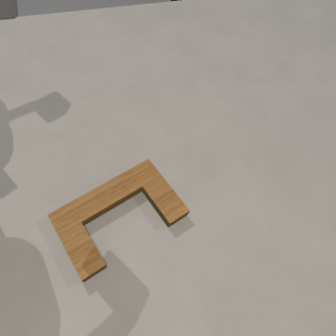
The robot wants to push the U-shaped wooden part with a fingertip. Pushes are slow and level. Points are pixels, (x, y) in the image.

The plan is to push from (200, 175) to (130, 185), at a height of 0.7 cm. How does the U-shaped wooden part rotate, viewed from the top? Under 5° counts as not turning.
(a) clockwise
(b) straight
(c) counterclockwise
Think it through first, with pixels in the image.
In the image, it goes mostly left.
The center of mass is at (115, 208).
The push's line passes above the center of mass.
Pushing left, above the center of mass, turns it counterclockwise.
Answer: c
